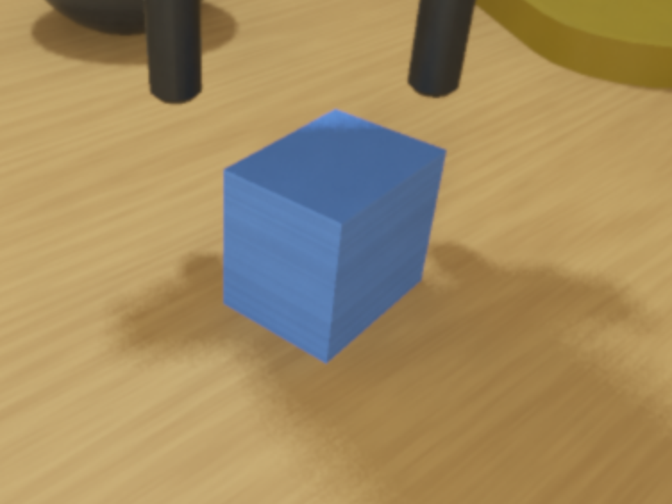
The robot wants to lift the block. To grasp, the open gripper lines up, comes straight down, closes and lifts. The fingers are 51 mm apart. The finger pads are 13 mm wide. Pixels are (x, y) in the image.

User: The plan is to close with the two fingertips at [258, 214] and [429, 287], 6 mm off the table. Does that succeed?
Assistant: Yes
